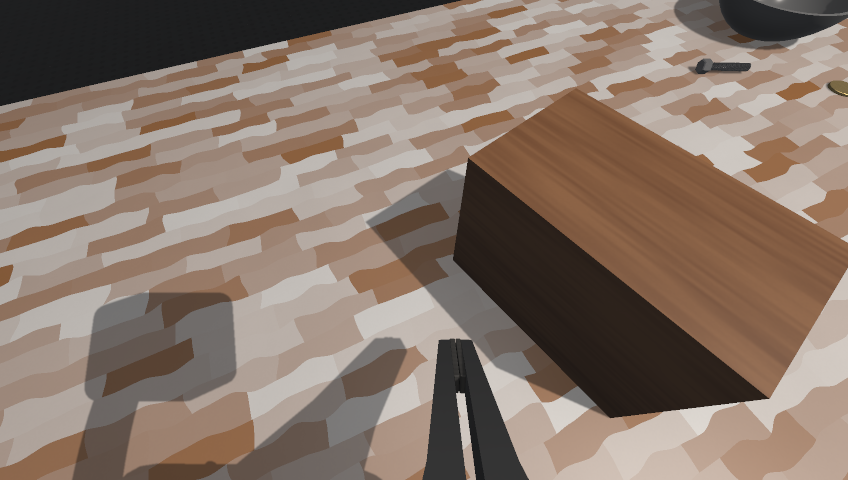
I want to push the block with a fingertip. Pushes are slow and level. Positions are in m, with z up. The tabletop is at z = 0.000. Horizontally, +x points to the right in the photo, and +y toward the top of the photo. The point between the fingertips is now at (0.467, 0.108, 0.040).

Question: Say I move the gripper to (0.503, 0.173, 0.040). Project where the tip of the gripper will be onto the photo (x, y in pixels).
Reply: (529, 197)

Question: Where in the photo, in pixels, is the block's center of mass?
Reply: (593, 256)

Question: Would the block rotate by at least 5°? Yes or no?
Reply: Yes

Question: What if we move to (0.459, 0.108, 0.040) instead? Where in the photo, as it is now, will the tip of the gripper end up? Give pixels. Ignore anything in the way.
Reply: (432, 346)

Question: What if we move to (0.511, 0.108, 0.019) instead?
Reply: (561, 359)

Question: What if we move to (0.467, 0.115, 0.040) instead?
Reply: (453, 327)
